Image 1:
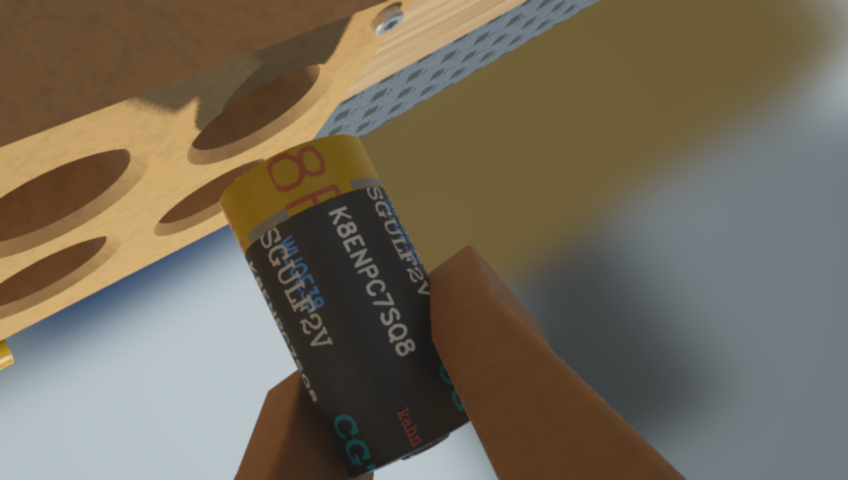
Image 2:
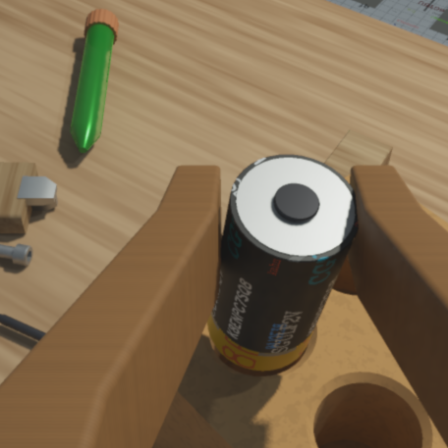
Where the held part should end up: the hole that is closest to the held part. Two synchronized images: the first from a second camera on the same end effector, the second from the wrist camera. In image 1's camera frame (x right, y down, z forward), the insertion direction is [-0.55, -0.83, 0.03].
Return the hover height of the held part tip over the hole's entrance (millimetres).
12.4
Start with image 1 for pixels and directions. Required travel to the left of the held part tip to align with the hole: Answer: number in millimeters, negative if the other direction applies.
-1.4
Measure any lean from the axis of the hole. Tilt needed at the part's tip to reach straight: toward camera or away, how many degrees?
Toward, 5°
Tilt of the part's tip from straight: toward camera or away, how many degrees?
Away, 5°
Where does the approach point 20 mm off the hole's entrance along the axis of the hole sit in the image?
(324, 209)
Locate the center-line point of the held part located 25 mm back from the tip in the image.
(354, 303)
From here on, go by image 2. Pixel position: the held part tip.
(259, 322)
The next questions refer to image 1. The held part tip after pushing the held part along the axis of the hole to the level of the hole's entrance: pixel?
(250, 111)
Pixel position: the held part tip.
(290, 171)
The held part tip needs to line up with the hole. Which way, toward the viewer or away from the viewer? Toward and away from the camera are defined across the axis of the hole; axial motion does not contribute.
Away
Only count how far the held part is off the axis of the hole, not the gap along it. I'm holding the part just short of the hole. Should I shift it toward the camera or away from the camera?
I should shift it away from the camera.
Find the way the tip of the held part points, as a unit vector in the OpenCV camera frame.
[-0.45, -0.88, 0.13]
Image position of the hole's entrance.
(263, 116)
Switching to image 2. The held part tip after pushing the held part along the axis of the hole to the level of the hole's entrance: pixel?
(256, 349)
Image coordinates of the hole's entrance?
(259, 328)
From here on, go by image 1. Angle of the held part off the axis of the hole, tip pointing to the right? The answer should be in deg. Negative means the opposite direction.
7
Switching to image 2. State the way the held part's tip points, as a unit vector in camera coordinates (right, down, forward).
[-0.13, 0.57, 0.81]
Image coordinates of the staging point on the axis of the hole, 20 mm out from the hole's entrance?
(263, 282)
